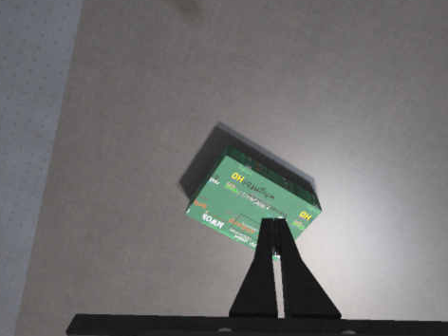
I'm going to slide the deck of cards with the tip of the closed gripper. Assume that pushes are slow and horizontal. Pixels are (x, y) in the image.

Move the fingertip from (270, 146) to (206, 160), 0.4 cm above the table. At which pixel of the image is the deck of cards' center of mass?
(253, 205)

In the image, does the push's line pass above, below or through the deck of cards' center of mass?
Above it

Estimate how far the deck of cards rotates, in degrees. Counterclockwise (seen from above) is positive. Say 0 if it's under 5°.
21
